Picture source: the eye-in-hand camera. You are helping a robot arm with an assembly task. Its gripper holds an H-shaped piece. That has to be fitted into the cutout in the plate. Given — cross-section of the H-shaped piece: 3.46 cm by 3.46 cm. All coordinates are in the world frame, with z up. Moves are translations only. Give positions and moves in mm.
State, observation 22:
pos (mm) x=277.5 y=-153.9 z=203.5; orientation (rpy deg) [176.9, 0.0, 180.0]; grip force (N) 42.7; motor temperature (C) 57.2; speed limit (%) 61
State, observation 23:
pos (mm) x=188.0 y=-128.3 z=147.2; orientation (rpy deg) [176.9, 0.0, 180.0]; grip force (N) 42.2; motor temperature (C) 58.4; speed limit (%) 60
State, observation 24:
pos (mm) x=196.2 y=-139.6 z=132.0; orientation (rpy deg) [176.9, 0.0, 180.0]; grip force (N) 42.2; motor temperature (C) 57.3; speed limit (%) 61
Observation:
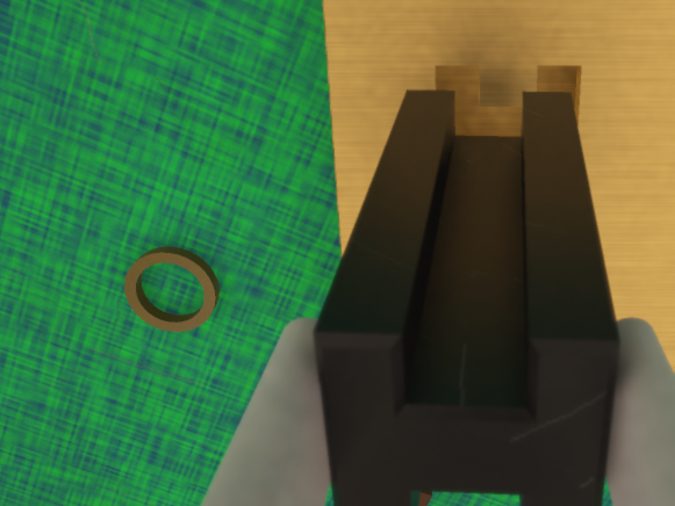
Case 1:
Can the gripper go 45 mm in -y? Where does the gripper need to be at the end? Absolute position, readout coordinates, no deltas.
x=196.2 y=-184.6 z=132.0
